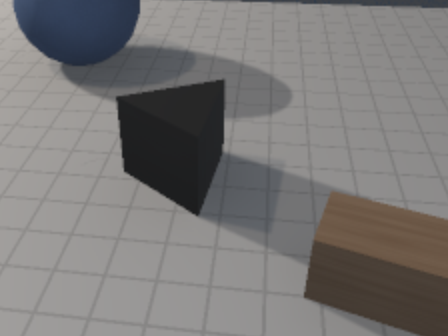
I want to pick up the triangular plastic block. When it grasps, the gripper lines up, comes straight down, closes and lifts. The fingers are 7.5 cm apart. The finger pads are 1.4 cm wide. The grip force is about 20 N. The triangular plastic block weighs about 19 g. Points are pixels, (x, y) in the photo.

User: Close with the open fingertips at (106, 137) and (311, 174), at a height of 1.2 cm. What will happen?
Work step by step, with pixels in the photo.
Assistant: Way in: clear.
The fingers overlap it by 2.0 cm from their tips.
Width at the pads: 3.3 cm
Once gripped, the pads press on it head-on.
Weight: about 19 g
Center of mass: (181, 142), 0.6 cm horizontally from the middle of where it's gripped
The pads can hold that.
Answer: It's held firmly, and lifts cleanly.
